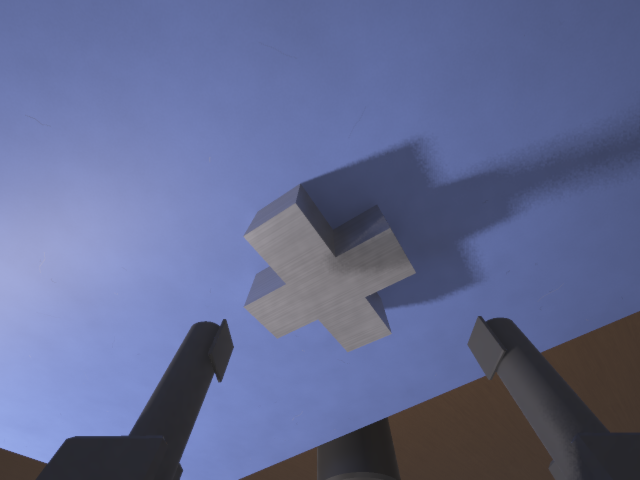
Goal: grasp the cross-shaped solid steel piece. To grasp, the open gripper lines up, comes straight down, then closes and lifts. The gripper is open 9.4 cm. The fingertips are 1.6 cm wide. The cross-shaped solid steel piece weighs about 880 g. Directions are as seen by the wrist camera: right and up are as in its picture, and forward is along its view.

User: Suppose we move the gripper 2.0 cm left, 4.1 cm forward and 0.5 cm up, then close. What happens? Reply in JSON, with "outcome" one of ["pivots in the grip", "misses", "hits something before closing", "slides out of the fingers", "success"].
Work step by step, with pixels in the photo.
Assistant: Open fingertips: (221, 297) and (390, 294)
Their height above the table: 1.6 cm
Way in: clear.
The fingers overlap it by 1.2 cm from their tips.
Width at the pads: 6.8 cm
Once gripped, the pads press on it about 15° from head-on.
Weight: about 880 g
Center of mass: (325, 273), 1.4 cm horizontally from the middle of where it's gripped
The pads can hold that.
Answer: {"outcome": "success"}
